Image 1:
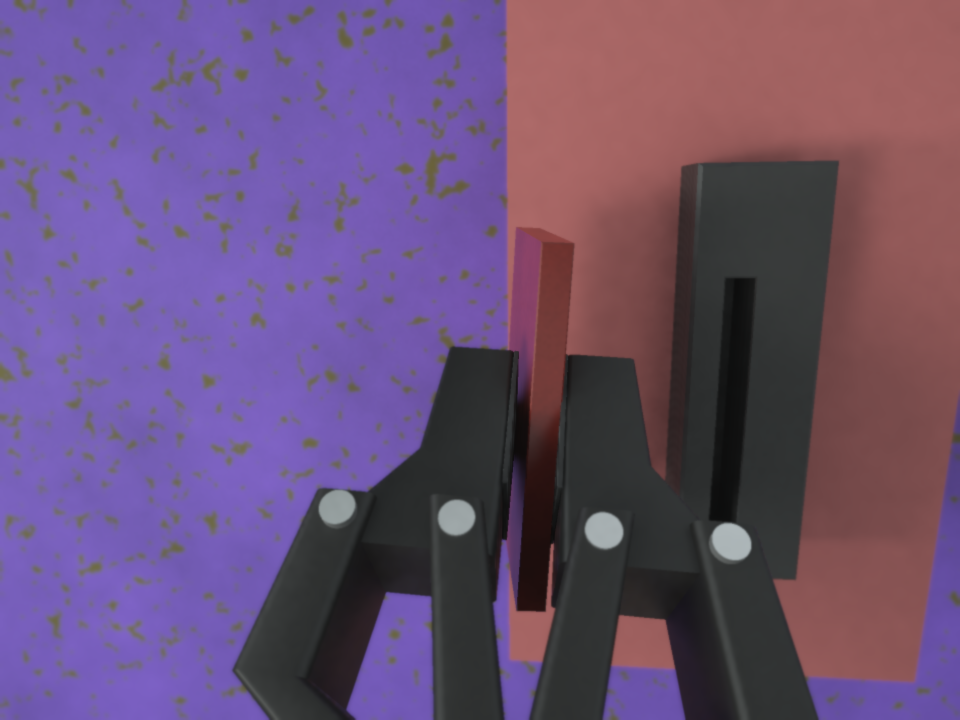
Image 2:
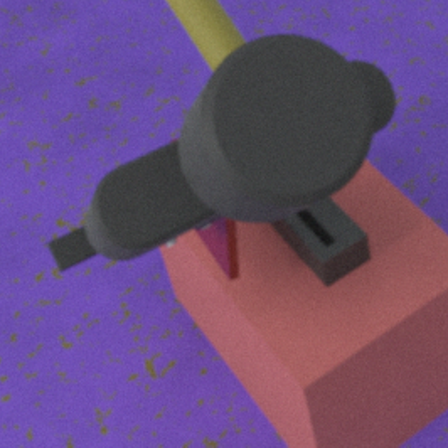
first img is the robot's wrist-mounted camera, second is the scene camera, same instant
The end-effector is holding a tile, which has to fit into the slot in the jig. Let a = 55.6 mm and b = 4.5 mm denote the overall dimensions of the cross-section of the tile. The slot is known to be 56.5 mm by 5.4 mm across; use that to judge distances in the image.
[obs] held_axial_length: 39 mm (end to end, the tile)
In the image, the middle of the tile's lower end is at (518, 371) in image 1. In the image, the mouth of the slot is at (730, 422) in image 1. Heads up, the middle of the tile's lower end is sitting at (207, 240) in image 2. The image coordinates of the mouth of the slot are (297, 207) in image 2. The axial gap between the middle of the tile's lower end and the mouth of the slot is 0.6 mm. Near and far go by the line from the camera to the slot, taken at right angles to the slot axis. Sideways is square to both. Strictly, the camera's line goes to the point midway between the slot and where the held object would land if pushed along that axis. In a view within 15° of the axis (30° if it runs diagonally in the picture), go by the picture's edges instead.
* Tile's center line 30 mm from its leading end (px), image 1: (536, 419)
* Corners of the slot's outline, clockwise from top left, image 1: (725, 277), (756, 277), (734, 555), (706, 553)
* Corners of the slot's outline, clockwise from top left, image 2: (260, 177), (270, 171), (336, 240), (326, 247)
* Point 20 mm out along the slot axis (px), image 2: (291, 177)
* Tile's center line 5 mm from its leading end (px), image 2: (206, 232)
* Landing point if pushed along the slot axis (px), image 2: (207, 241)
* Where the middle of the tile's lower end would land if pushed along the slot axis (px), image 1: (519, 370)
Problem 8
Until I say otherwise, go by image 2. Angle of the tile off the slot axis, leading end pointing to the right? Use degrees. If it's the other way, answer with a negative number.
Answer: -7.6
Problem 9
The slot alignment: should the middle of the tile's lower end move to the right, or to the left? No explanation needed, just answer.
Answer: Right
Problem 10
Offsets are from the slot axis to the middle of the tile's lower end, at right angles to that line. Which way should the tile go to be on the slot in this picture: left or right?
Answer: right
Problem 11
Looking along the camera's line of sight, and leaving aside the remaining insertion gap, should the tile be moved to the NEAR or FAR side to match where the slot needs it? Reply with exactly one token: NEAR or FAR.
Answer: FAR
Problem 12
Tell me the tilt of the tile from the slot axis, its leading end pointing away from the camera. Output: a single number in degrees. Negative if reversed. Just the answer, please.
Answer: -2.7
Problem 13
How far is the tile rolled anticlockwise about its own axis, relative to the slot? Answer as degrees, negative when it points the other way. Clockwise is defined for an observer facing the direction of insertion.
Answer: -3.5
